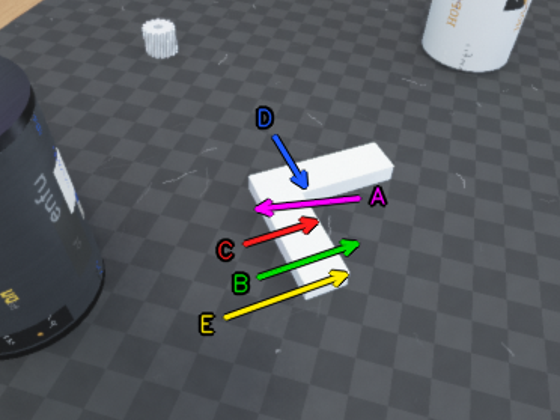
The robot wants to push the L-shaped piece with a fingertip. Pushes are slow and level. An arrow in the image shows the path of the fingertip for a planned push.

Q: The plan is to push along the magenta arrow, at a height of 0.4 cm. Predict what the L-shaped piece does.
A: It slides along with almost no turn.

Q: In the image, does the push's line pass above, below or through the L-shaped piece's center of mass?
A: Through it

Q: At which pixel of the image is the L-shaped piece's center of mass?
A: (315, 202)

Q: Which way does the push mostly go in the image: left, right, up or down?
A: left

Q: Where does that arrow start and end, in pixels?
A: From (358, 198) to (258, 209)
